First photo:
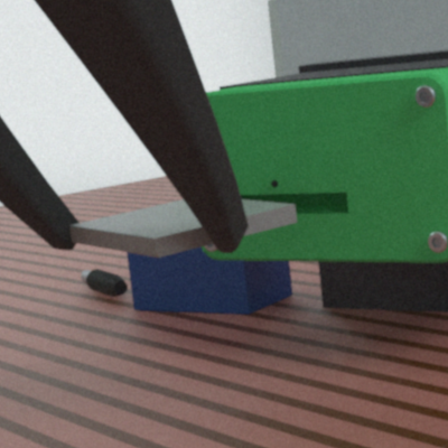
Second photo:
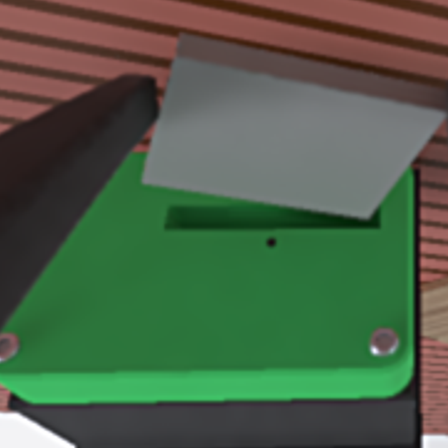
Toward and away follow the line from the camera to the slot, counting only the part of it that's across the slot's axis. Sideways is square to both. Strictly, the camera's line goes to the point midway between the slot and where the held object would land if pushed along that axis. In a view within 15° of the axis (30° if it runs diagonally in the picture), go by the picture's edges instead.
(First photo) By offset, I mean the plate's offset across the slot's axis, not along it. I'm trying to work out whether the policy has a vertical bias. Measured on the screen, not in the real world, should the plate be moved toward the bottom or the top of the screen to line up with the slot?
Bottom
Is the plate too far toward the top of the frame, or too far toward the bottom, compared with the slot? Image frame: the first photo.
Too far toward the top
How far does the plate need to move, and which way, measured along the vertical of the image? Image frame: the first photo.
1.4 mm toward the bottom
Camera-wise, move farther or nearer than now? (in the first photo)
Farther
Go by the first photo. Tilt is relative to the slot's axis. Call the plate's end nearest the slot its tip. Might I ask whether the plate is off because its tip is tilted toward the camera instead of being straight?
Yes
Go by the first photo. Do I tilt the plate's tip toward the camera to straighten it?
No.
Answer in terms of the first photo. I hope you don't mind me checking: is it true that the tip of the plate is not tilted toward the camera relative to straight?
No
